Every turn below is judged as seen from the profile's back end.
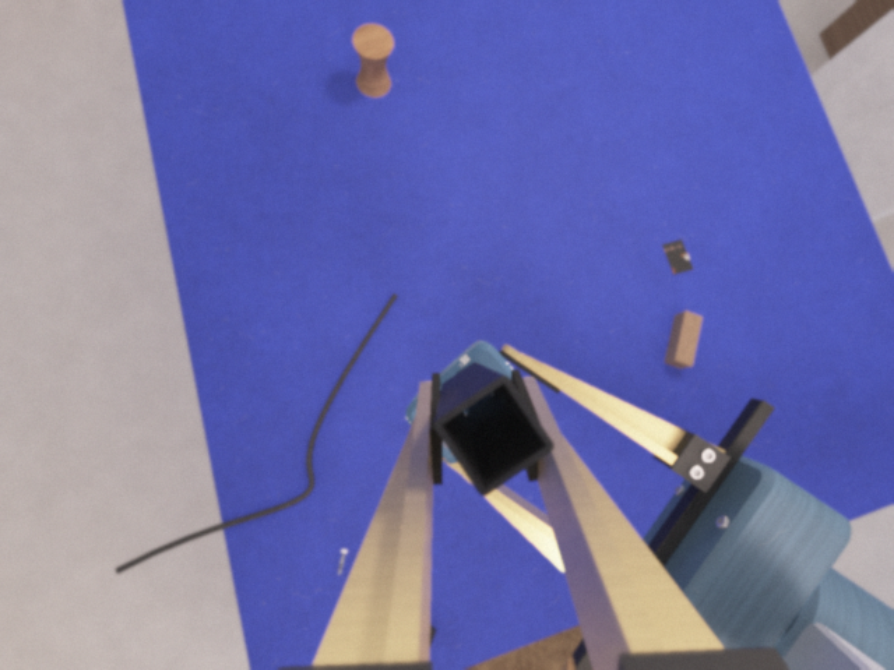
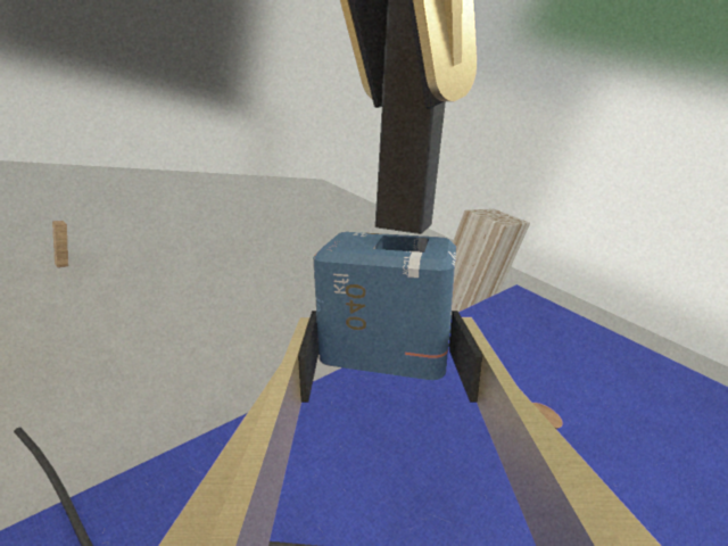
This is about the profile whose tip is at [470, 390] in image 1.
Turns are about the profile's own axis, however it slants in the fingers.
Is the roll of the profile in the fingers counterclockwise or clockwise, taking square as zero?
Counterclockwise

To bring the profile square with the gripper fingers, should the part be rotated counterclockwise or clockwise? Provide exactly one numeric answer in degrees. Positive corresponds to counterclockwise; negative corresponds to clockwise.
-32
